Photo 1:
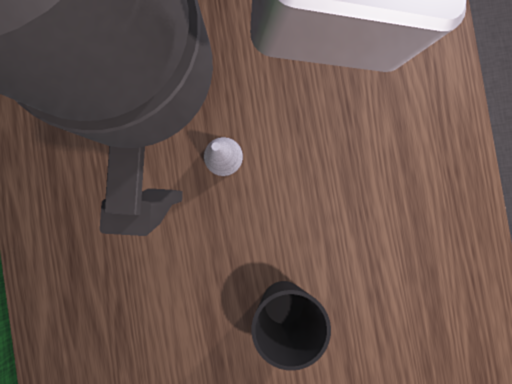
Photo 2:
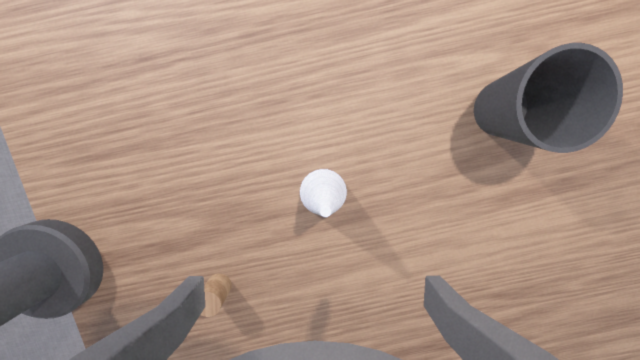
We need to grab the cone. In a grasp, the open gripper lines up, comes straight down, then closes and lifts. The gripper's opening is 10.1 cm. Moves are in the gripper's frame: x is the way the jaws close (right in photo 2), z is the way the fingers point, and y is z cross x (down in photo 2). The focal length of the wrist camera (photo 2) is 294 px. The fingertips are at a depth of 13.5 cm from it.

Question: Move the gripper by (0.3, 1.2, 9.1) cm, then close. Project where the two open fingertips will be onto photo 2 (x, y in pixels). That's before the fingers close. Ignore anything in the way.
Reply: (254, 243) and (384, 243)

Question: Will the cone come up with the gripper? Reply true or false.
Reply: false

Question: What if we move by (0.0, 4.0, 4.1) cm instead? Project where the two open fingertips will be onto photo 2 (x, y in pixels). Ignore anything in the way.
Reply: (232, 316) and (395, 316)

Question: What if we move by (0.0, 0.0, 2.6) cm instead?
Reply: (222, 266) and (406, 265)

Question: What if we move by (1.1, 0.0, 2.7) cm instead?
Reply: (243, 265) and (427, 265)

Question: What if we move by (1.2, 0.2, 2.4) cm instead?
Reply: (243, 270) and (429, 270)
